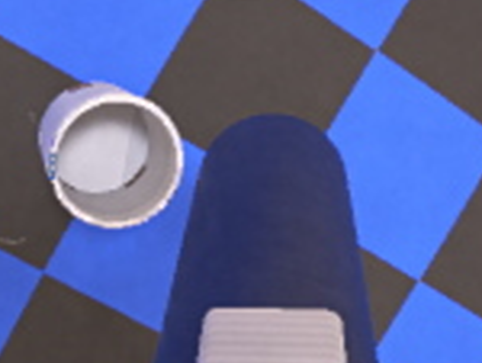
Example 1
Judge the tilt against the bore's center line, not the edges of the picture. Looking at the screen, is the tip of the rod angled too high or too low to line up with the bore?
Too high
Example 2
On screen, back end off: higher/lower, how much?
Lower, 10.4°
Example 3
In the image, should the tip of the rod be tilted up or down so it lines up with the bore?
down
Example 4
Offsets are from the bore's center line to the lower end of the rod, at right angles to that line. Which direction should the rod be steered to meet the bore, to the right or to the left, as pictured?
It should be steered to the left.
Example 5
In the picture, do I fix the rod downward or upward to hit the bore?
Fix it downward in the picture.
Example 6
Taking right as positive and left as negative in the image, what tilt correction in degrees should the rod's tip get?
-16.9°
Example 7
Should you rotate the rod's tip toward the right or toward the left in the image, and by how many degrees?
Toward the left, 16.9°
